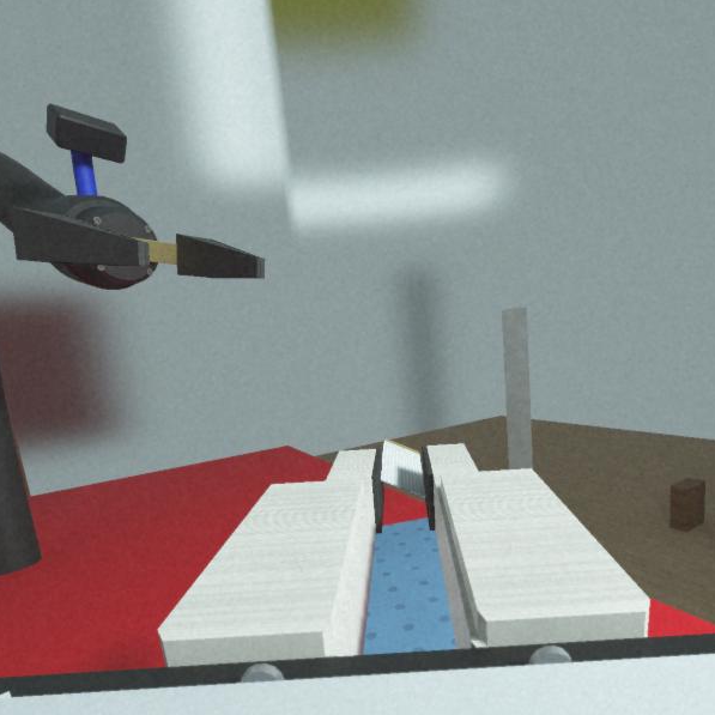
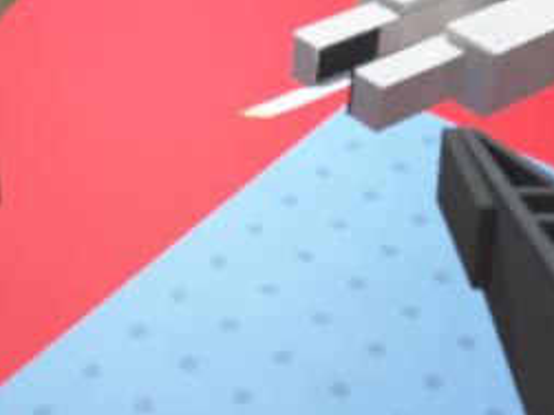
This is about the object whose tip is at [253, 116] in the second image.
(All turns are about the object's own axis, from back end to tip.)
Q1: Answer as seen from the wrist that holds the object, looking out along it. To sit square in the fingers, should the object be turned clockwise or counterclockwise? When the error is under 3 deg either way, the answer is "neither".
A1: counterclockwise

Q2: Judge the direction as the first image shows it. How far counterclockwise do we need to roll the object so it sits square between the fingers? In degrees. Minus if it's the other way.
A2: 26.1
